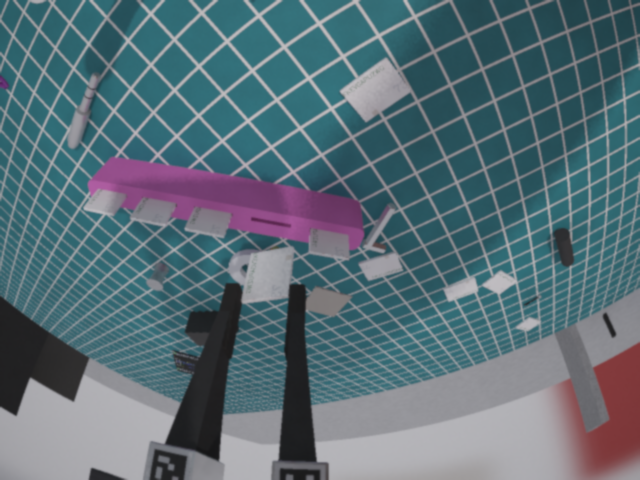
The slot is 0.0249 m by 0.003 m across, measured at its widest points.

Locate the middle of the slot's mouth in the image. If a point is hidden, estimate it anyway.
x=270, y=222
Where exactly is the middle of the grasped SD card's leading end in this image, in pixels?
x=272, y=251
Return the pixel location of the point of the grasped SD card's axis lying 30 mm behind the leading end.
x=265, y=296
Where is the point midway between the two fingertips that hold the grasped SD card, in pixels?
x=266, y=290
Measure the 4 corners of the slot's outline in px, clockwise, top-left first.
x=251, y=216, x=291, y=224, x=290, y=227, x=250, y=220
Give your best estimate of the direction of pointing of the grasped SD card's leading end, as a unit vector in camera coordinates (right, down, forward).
[0.00, -0.67, 0.74]
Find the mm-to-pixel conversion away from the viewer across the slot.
1.2
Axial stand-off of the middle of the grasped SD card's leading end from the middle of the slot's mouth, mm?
28 mm
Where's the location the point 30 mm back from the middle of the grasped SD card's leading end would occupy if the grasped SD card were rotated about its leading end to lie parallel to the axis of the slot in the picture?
x=264, y=296
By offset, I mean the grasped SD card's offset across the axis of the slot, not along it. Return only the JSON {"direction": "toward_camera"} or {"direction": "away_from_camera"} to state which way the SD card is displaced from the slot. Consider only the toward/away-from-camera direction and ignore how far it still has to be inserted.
{"direction": "toward_camera"}
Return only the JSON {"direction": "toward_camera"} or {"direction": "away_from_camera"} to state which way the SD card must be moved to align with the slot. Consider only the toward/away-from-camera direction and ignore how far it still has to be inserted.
{"direction": "away_from_camera"}
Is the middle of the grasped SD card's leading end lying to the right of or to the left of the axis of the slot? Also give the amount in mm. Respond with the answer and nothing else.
Right, 4 mm
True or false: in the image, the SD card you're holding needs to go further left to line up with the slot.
True
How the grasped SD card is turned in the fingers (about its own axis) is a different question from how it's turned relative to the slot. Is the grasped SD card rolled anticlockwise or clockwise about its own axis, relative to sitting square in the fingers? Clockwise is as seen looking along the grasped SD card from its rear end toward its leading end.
Anticlockwise
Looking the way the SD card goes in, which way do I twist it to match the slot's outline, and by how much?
Clockwise, 27°
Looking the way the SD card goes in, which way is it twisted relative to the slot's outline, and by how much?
Counterclockwise, 27°
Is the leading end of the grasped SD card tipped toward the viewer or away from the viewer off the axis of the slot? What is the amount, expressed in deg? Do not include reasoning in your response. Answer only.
Away, 1 degree
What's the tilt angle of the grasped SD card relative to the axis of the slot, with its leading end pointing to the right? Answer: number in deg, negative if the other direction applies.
-1
